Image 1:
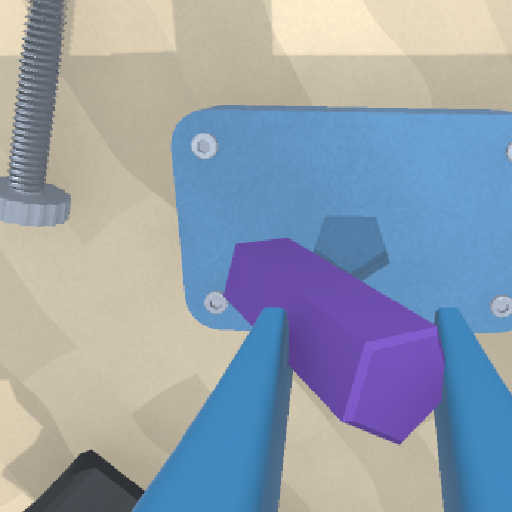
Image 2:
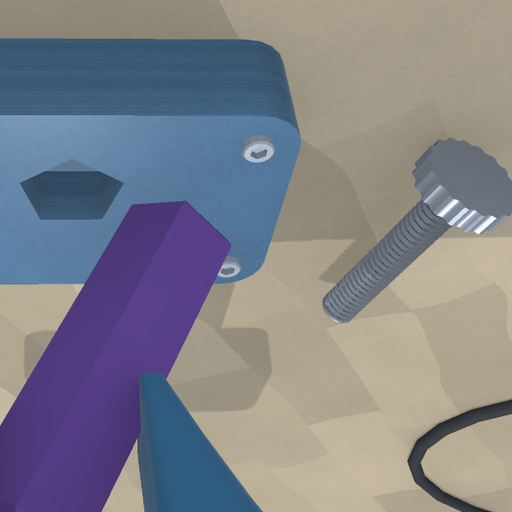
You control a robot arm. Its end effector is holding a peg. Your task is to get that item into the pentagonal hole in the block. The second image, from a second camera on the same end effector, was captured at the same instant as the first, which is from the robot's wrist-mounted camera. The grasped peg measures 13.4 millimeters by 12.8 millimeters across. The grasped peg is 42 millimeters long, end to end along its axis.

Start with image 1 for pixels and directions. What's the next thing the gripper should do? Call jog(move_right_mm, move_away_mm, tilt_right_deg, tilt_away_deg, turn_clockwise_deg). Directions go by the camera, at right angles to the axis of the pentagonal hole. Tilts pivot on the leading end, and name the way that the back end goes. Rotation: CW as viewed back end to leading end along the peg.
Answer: jog(12.8, -5.3, -27, 9, 1)
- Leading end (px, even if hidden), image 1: (262, 274)
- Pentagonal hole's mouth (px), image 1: (350, 249)
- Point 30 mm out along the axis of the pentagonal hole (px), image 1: (348, 320)
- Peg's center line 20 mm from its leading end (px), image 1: (315, 316)
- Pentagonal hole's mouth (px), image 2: (71, 193)
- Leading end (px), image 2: (181, 230)
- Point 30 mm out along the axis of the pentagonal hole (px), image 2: (74, 406)
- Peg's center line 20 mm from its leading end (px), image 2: (111, 359)
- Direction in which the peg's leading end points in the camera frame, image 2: [0.46, -0.69, 0.57]
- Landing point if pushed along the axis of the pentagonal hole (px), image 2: (176, 184)
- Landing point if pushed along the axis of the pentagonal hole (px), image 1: (269, 260)

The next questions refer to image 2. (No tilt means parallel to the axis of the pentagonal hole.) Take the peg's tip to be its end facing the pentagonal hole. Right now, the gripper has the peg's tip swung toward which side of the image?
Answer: Right

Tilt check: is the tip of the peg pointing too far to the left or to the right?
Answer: right
